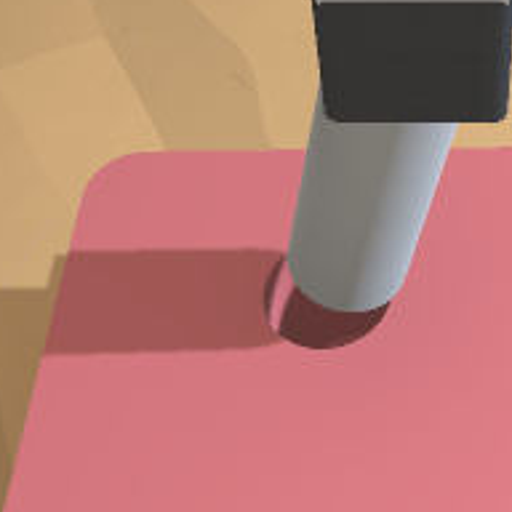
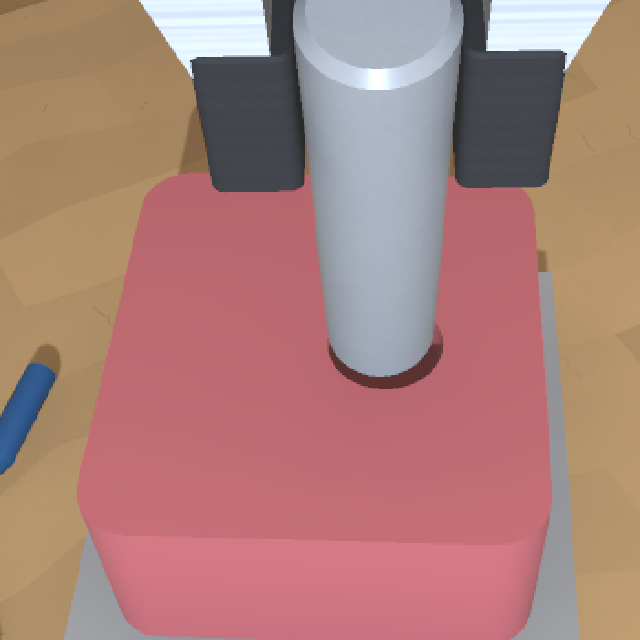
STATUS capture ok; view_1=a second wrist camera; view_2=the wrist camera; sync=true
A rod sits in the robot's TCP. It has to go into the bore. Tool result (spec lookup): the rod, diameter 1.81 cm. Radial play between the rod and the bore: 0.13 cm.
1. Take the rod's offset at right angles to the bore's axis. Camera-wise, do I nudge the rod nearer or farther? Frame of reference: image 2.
farther
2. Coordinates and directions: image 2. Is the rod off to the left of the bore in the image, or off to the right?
It's off to the left.
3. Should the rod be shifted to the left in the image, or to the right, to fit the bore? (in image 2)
It should be shifted to the right.
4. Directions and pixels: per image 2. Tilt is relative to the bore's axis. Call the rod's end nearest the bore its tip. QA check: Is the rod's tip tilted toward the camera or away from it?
The tip is tilted 16.6° away from the camera.
